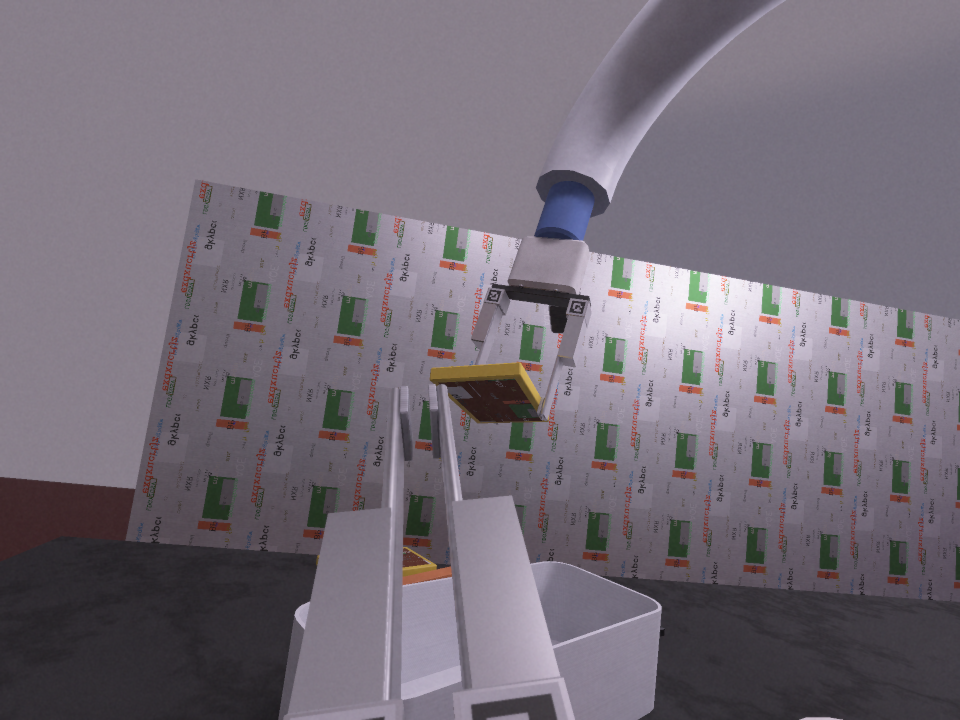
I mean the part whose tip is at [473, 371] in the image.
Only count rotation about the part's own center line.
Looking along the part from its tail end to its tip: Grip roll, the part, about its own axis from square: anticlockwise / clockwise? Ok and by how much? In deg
clockwise, 15°
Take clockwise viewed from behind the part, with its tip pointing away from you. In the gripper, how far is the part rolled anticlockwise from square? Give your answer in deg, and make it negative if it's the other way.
-15
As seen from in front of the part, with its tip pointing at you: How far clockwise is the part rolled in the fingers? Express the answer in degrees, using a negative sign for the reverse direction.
-15
